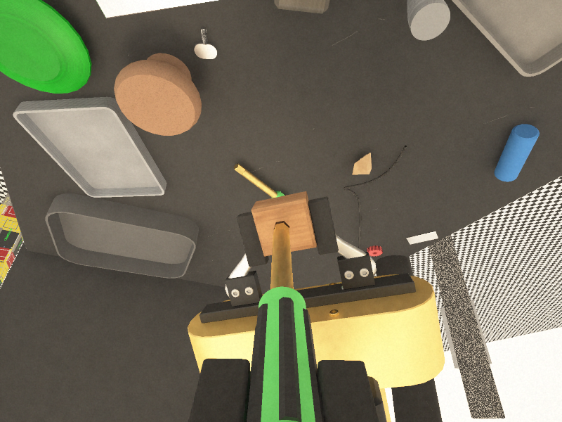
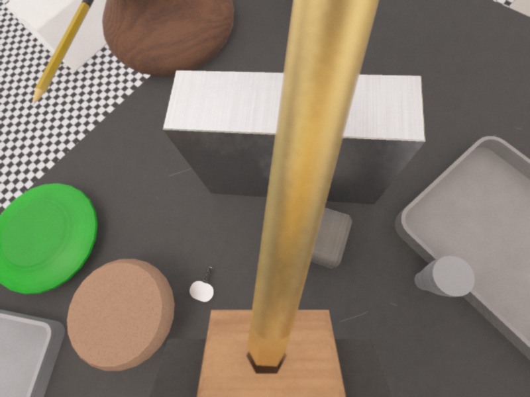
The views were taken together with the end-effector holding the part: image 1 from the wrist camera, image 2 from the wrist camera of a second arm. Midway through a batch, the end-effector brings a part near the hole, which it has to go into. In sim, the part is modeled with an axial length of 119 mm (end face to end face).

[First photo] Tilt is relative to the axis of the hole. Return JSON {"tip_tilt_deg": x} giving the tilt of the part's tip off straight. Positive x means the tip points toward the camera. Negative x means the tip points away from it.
{"tip_tilt_deg": -2}
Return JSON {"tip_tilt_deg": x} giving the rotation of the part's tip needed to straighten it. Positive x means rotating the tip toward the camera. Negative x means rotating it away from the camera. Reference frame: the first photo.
{"tip_tilt_deg": 2}
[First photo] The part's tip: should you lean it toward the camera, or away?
toward
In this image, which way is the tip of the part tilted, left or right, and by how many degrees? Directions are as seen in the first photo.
Left, 6 degrees
